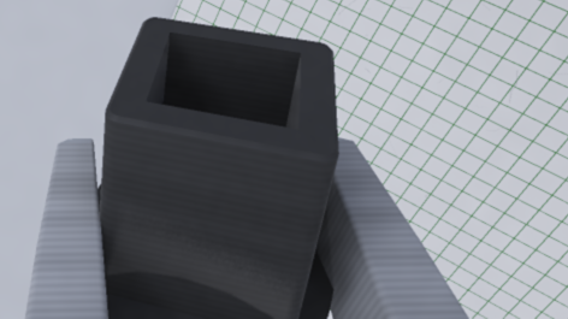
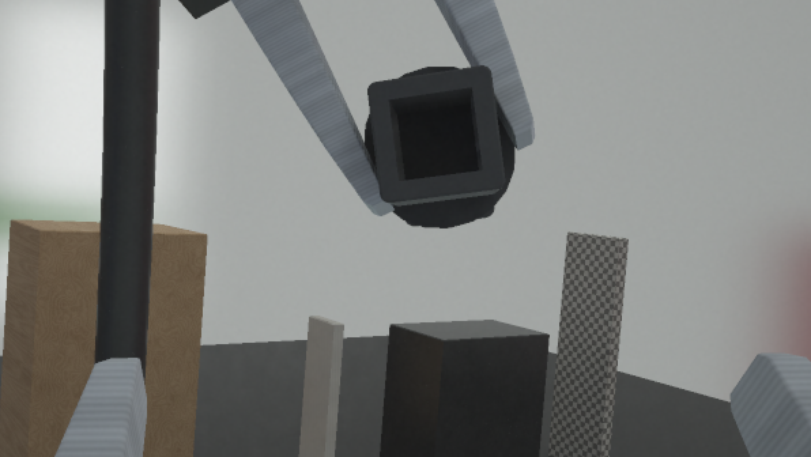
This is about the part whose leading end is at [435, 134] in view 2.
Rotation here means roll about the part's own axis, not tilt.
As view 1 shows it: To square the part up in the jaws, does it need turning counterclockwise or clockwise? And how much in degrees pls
counterclockwise, 18.7°
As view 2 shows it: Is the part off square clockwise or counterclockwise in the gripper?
clockwise
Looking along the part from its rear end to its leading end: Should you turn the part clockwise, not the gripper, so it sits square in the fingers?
yes
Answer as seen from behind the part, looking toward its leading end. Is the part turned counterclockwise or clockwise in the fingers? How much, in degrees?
counterclockwise, 18.7°
